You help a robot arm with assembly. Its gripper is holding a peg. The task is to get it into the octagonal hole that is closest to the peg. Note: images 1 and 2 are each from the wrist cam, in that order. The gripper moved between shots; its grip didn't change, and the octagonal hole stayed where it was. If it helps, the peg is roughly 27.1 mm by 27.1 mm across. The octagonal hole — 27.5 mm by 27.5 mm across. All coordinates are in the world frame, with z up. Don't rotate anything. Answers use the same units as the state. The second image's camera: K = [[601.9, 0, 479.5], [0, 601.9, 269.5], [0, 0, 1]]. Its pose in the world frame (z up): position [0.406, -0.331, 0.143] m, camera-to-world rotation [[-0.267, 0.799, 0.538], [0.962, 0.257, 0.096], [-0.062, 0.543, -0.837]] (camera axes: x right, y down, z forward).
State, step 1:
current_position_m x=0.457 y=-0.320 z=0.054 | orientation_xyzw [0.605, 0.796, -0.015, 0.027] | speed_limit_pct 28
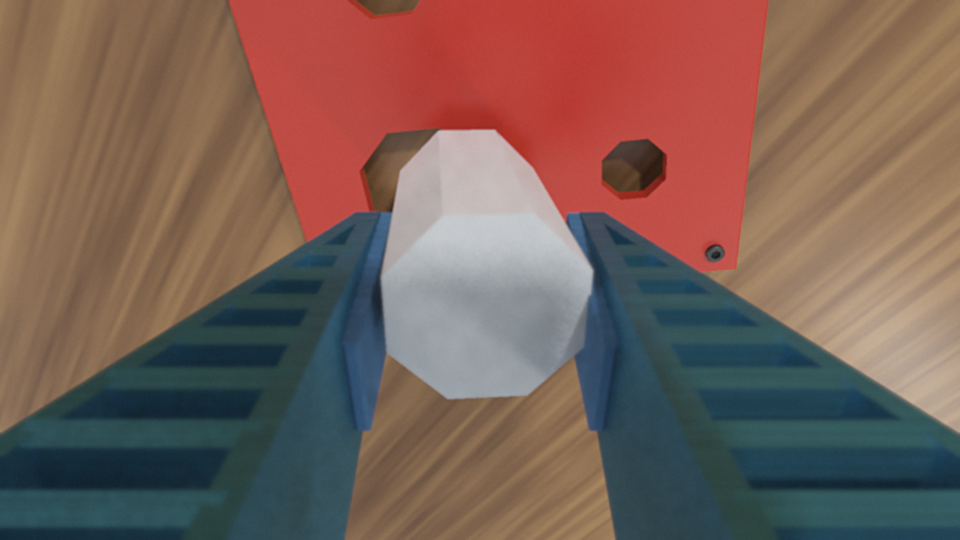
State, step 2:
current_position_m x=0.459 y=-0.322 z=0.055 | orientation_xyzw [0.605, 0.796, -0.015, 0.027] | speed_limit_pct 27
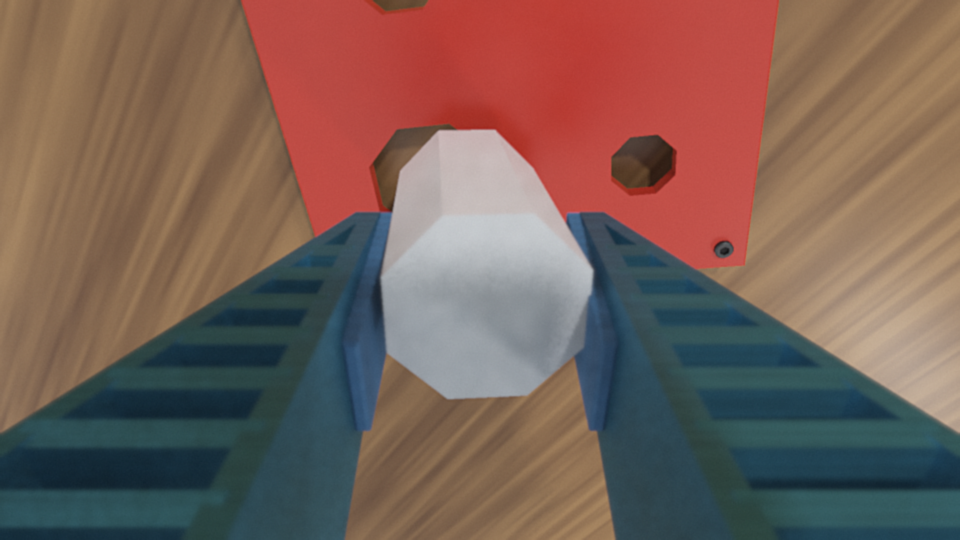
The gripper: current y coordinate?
-0.322

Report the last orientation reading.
[0.605, 0.796, -0.015, 0.027]
